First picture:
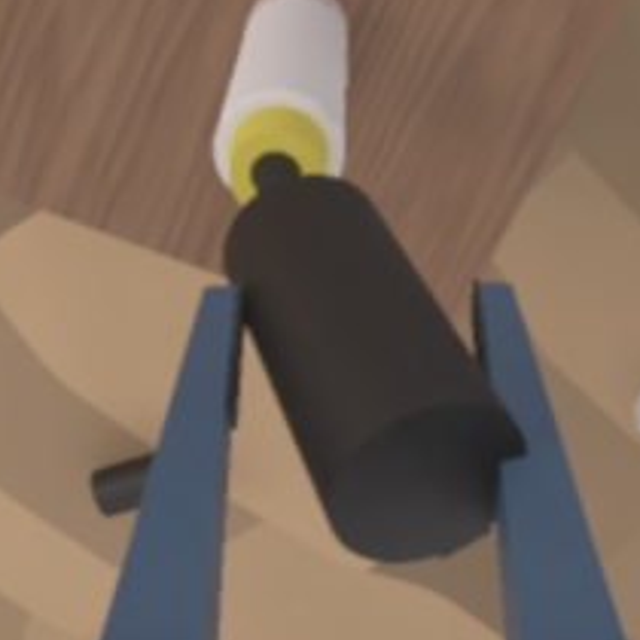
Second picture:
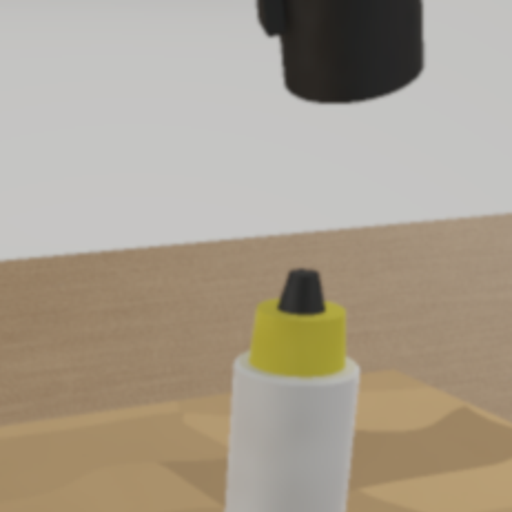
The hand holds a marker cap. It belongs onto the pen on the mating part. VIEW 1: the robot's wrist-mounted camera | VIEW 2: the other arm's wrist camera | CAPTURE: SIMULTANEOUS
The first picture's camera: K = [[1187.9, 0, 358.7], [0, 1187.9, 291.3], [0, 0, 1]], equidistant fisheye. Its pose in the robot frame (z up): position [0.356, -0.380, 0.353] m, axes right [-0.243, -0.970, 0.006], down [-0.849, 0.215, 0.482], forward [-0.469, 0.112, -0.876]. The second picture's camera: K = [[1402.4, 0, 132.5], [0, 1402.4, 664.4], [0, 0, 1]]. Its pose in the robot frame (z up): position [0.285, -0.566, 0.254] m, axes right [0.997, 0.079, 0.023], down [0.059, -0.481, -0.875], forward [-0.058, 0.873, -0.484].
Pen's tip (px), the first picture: (273, 190)
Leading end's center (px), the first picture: (302, 245)
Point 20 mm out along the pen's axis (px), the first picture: (263, 257)
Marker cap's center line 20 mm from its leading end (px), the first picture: (356, 348)
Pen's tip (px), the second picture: (304, 272)
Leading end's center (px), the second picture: (353, 75)
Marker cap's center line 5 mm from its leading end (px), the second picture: (351, 37)
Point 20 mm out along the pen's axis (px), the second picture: (316, 129)
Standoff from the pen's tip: 28.0 mm
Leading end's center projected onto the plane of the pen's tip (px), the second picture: (334, 283)
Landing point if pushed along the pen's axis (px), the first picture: (310, 152)
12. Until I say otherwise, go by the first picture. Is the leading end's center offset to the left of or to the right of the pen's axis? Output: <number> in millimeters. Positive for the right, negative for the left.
4.4
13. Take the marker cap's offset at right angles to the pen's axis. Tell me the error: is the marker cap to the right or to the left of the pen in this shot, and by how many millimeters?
To the right, 4.4 millimeters
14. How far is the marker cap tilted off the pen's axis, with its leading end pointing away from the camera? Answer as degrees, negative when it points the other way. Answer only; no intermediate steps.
-4
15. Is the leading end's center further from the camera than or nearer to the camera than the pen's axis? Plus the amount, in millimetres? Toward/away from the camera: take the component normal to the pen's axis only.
Nearer, 6.2 mm
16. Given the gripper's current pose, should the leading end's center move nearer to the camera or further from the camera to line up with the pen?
Further
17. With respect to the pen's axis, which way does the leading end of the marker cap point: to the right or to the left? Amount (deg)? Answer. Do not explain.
Left, 18°
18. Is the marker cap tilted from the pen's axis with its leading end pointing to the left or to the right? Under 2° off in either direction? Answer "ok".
Left
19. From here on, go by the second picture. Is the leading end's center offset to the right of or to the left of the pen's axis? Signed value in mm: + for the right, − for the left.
4.5
